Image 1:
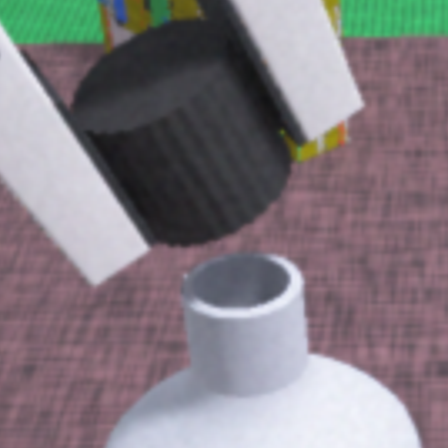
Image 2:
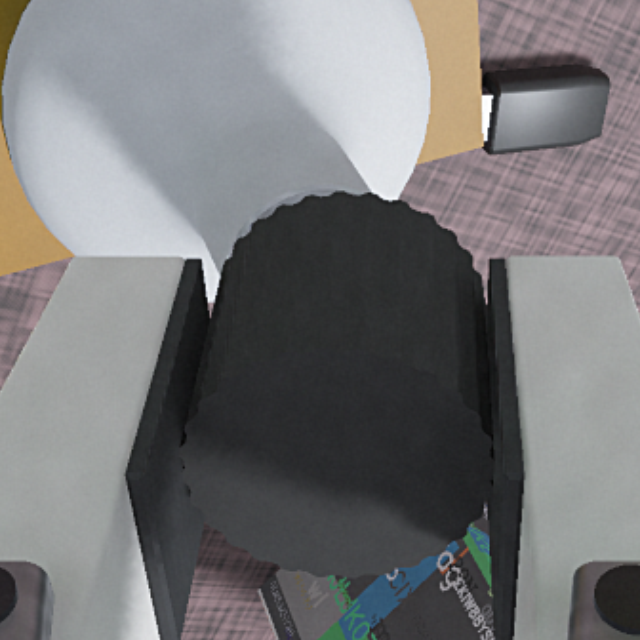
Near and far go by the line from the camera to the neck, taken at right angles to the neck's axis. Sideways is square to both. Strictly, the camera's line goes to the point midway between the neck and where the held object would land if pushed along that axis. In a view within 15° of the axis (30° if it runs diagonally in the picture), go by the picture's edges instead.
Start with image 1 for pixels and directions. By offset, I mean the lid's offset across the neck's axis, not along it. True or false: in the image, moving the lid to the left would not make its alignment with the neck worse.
False
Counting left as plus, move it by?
-1.8 mm
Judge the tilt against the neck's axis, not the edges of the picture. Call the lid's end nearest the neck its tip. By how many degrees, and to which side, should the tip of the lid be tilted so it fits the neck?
21° to the left
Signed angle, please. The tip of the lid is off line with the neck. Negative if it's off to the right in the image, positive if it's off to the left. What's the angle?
-21°
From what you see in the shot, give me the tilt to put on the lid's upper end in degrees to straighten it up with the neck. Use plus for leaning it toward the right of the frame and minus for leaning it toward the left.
21°
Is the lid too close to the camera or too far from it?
Too far
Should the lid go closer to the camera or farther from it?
Closer
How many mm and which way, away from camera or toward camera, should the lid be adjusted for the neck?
3.9 mm toward the camera.
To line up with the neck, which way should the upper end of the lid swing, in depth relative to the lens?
Away from the lens
